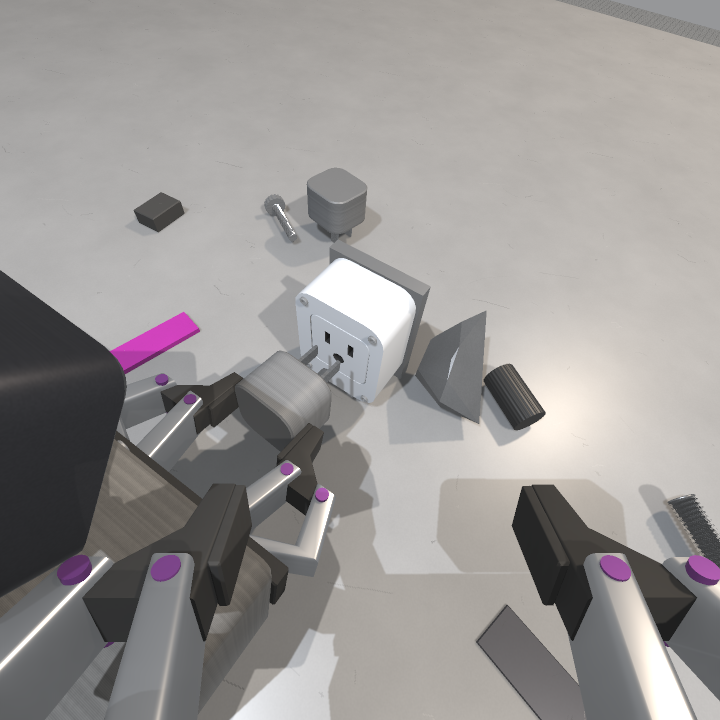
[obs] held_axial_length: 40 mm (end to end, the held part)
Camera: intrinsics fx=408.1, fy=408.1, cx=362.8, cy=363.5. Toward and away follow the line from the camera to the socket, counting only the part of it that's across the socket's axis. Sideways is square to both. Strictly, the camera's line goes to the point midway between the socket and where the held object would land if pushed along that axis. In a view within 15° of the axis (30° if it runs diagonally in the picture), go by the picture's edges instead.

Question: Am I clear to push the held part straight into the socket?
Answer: Not yet. Swing the held part's rear end 5 degrees right and 3 degrees away from the camera, pivoting on its tip. Then guide it straight in.
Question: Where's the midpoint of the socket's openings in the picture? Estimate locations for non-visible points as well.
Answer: (338, 351)
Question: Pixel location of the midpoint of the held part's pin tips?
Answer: (327, 363)
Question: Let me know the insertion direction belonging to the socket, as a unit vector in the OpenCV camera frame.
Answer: [0.55, -0.67, 0.49]
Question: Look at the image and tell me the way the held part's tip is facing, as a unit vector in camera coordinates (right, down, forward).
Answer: [0.60, -0.60, 0.53]
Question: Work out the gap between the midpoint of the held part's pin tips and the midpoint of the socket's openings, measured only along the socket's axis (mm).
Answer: 8.6 mm
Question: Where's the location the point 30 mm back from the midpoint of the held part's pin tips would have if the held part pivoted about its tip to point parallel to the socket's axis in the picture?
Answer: (284, 412)
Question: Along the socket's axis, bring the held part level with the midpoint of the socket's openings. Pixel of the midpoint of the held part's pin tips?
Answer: (338, 351)
